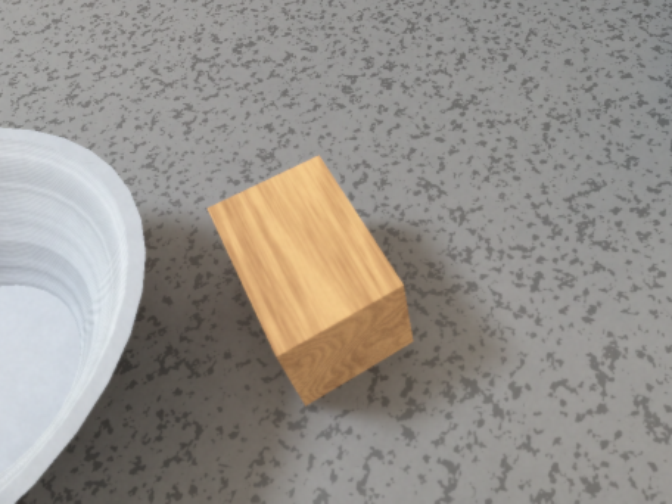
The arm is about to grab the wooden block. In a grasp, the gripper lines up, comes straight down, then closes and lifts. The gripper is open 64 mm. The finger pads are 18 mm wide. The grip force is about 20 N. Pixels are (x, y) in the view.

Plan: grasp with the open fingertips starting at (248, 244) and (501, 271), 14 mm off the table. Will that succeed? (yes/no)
no
